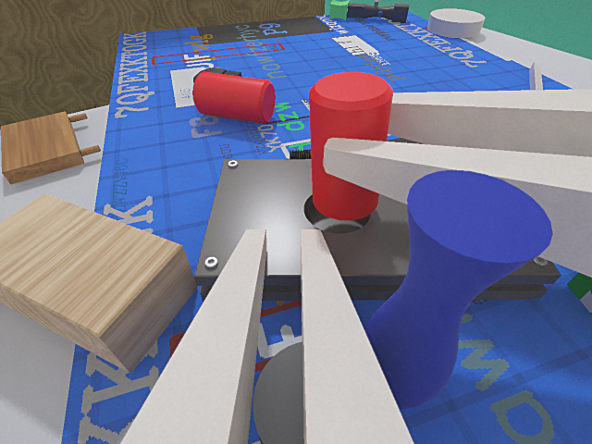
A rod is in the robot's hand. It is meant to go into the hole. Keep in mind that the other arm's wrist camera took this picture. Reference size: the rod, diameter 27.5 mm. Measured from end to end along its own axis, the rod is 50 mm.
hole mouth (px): [337, 209]
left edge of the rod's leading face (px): [317, 200]
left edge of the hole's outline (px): [304, 205]
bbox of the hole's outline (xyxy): [303, 188, 370, 233]
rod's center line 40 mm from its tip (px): [349, 113]
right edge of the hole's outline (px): [370, 213]
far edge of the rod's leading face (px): [346, 185]
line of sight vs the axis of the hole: 48°
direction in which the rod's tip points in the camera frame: [0.06, 0.72, 0.69]
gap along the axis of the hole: 3.3 mm
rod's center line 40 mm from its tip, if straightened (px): [356, 114]
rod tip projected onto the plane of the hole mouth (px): [344, 207]
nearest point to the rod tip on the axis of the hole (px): [337, 203]
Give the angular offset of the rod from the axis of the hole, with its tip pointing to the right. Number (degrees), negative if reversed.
4
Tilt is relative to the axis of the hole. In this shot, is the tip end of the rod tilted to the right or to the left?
It's tilted to the right.
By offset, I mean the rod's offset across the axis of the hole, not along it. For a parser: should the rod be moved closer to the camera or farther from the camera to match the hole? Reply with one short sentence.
It should be moved closer to the camera.
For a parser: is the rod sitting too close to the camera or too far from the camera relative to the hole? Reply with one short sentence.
It is too far from the camera.
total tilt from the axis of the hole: 4°
